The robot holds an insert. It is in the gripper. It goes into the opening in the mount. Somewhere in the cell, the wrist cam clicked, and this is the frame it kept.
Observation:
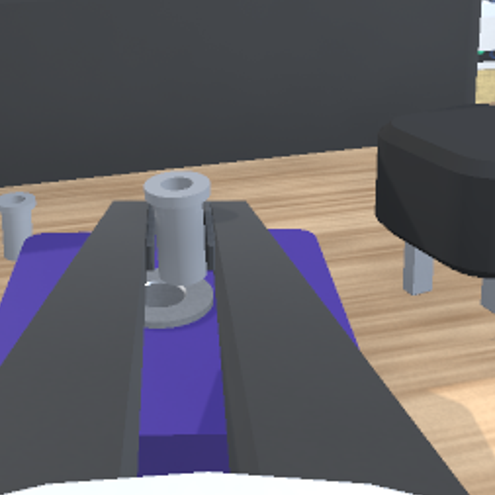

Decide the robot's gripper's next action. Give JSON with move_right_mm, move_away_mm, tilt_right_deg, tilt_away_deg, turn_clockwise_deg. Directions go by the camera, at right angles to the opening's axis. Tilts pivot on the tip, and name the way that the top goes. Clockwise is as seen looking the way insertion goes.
{"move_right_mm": -4.3, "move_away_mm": 12.5, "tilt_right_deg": 3, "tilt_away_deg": 2, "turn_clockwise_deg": 0}
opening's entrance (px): (159, 293)
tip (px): (182, 273)
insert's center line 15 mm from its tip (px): (177, 194)
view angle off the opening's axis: 61°
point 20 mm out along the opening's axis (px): (157, 196)
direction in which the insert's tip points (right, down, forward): [0.06, 0.97, 0.25]
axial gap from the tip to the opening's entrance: 11 mm
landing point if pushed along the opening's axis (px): (183, 327)
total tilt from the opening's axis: 3°
